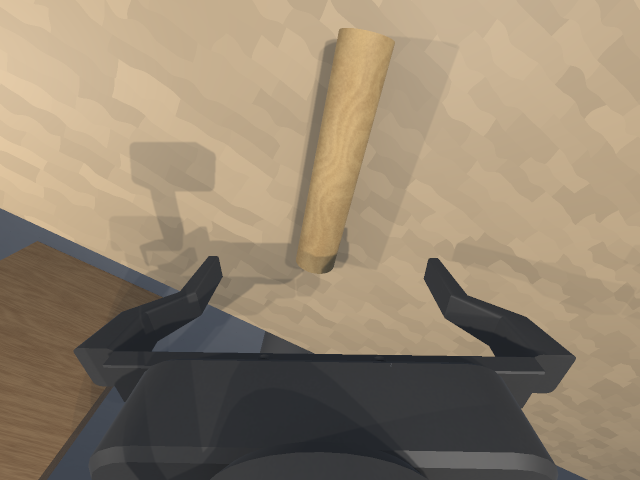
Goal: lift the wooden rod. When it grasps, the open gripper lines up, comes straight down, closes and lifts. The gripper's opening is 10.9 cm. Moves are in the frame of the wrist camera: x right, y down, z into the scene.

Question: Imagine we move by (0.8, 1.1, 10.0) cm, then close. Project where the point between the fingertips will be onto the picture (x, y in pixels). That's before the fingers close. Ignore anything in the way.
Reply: (330, 268)

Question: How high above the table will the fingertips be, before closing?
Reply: 1.9 cm

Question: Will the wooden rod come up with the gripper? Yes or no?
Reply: No

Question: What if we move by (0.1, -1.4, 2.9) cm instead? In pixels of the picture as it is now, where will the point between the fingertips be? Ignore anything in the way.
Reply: (323, 240)

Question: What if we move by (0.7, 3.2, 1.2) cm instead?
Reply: (334, 322)

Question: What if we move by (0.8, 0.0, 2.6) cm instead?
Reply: (335, 263)

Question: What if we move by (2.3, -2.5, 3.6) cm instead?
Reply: (357, 225)

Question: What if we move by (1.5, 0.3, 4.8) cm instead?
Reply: (343, 265)

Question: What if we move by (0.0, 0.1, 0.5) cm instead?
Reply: (322, 269)

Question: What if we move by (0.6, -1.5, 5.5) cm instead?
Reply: (330, 239)
